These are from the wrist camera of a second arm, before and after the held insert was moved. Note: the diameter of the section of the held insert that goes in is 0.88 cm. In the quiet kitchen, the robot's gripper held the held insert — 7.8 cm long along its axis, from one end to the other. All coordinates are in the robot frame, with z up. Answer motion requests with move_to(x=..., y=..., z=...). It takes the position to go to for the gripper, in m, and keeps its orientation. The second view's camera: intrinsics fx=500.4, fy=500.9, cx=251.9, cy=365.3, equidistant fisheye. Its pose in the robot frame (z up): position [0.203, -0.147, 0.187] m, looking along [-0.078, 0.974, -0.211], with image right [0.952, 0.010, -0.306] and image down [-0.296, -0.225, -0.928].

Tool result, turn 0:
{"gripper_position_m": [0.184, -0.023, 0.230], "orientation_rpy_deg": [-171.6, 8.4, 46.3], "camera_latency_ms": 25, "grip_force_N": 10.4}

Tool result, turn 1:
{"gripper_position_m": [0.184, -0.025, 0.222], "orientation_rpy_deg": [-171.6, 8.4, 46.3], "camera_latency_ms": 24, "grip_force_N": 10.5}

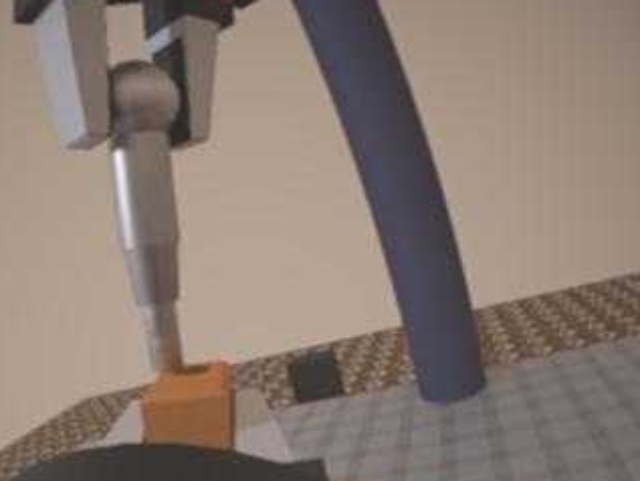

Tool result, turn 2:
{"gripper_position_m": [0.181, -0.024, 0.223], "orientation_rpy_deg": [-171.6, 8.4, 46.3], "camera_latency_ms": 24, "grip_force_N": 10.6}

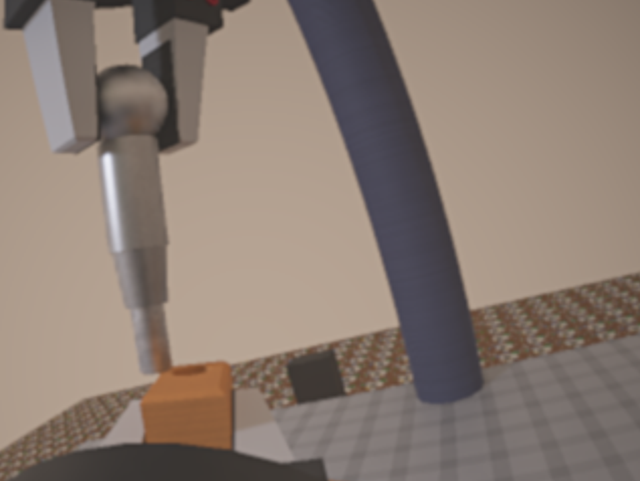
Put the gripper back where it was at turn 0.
move_to(x=0.184, y=-0.023, z=0.230)
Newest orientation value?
[-171.6, 8.4, 46.3]
